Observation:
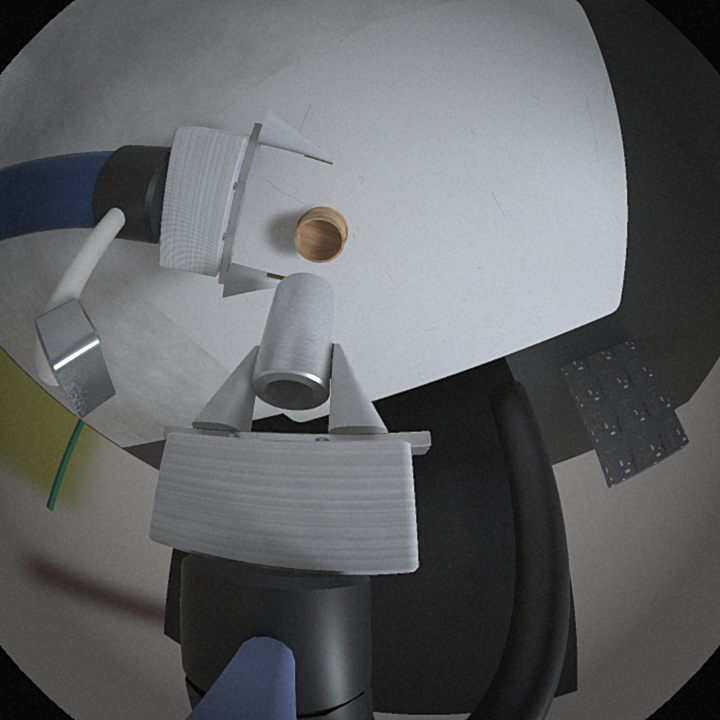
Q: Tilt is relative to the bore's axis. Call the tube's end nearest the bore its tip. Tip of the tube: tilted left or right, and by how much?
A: Left by 2°
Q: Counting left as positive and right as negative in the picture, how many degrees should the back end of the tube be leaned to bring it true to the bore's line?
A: 2°
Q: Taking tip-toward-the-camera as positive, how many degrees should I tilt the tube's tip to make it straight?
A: -6 degrees
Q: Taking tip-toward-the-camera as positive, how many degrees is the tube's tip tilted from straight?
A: 6 degrees
